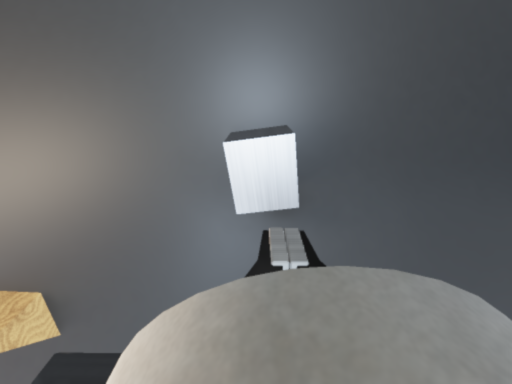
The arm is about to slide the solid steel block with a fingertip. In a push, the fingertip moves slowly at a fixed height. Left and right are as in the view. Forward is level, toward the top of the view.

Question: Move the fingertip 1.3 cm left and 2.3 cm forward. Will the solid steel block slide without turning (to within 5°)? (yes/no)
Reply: no

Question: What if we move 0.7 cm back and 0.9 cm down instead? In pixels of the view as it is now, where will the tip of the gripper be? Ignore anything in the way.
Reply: [280, 241]
